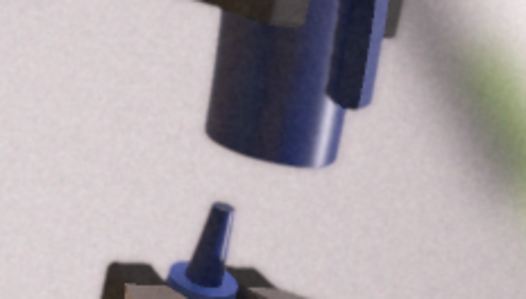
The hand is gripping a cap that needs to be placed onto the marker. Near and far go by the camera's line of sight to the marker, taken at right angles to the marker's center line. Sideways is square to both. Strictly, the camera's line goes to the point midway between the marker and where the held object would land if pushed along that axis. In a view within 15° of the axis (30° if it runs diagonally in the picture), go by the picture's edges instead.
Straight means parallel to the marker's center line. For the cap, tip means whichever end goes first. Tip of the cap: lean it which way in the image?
Left
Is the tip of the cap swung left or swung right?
It's swung right.
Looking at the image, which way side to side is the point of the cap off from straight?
Right
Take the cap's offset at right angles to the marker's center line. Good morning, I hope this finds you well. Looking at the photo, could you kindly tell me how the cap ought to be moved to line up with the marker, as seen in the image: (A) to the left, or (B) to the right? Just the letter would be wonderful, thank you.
A
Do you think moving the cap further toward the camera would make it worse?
Yes
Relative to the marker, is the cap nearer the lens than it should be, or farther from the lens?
Nearer
